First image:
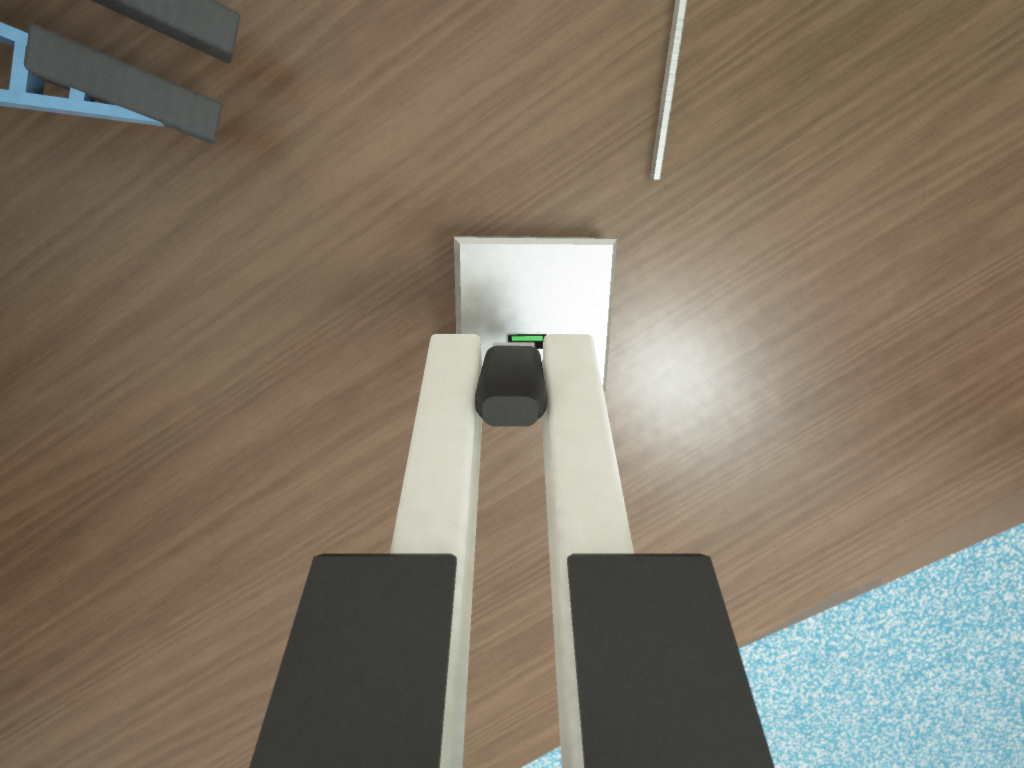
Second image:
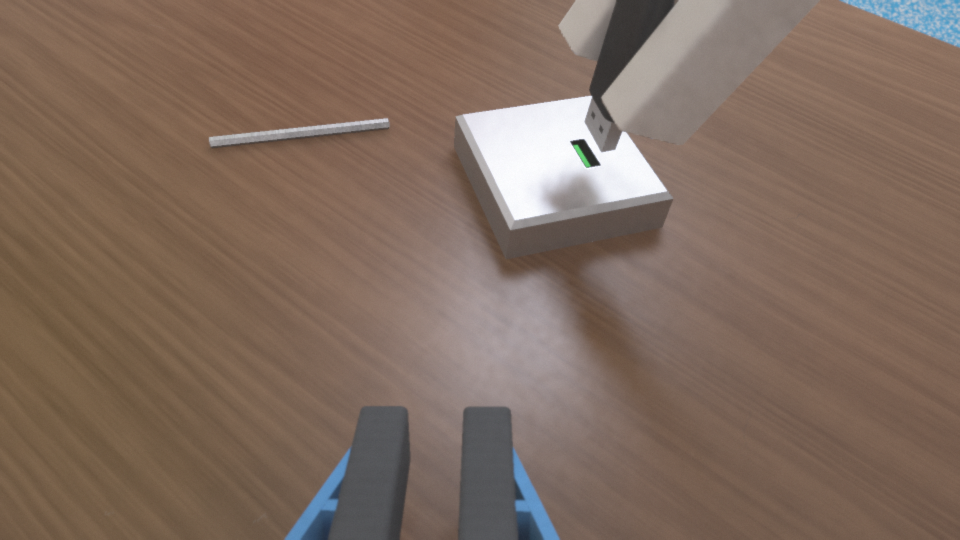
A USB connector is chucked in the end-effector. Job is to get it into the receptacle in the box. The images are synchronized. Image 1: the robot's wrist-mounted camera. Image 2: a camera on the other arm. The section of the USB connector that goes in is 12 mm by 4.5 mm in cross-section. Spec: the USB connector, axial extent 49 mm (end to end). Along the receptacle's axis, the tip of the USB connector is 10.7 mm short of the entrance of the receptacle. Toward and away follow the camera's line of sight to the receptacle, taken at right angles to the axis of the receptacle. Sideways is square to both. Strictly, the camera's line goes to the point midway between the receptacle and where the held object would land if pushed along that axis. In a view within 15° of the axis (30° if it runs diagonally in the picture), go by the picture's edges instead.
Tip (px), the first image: [513, 349]
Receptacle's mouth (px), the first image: [527, 341]
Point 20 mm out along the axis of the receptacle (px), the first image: [537, 358]
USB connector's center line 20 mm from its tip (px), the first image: [512, 369]
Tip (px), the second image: [599, 136]
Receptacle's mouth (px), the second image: [585, 153]
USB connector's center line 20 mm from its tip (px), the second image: [619, 79]
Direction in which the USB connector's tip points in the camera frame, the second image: [-0.11, 0.55, 0.83]
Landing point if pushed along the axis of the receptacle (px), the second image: [592, 165]
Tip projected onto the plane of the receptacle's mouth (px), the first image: [510, 341]

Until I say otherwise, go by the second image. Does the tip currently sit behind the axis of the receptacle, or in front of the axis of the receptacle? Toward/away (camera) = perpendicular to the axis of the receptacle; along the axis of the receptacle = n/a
In front

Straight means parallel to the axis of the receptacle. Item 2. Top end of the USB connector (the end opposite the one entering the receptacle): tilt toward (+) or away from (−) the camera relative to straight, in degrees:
6°

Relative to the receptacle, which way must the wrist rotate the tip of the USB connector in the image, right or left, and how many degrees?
Right, 4 degrees

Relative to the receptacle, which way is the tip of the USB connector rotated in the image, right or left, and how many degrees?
Left, 4 degrees
